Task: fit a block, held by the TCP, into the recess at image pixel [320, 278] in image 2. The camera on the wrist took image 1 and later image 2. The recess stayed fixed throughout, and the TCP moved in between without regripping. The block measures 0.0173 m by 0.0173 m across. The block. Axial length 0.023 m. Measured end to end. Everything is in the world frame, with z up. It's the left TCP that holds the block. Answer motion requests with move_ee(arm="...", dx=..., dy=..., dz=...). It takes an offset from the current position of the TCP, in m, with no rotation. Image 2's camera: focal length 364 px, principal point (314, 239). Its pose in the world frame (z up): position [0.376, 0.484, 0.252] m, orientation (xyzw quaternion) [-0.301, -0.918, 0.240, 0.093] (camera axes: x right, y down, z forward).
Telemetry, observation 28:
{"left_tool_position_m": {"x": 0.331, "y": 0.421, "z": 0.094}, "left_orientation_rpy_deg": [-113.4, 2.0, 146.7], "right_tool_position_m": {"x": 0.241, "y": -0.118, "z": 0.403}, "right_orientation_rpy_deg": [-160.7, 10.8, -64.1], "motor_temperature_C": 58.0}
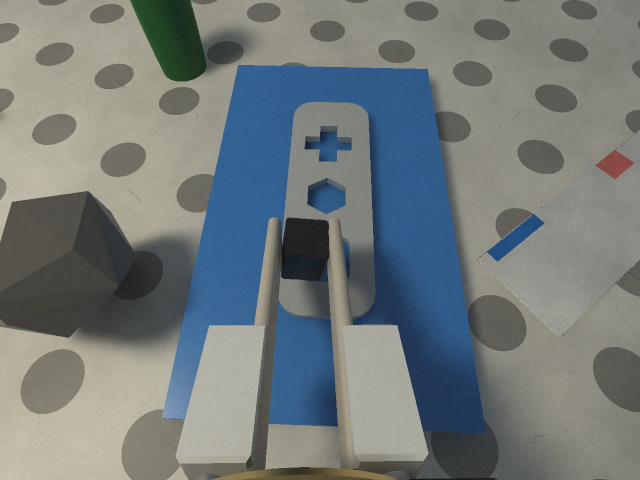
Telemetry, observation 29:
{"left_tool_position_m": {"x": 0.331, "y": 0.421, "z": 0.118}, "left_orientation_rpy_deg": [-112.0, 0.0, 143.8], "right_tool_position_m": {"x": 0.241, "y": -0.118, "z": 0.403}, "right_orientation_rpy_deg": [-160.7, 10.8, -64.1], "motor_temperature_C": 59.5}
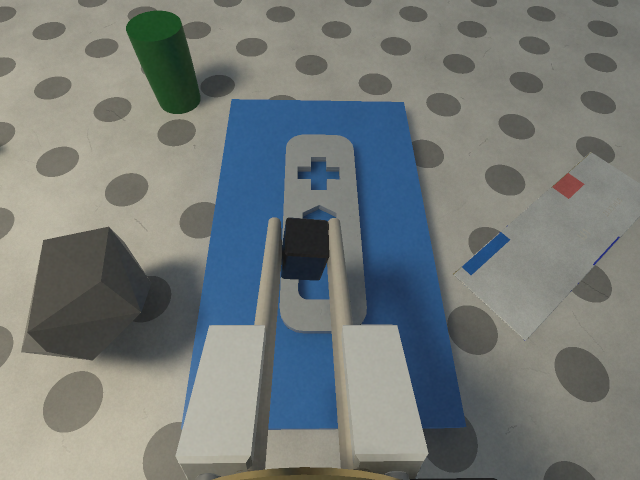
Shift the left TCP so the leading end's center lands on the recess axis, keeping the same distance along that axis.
move_ee(arm="left", dx=-0.014, dy=-0.001, dz=0.000)

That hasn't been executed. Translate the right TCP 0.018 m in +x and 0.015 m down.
move_ee(arm="right", dx=0.018, dy=0.000, dz=-0.015)
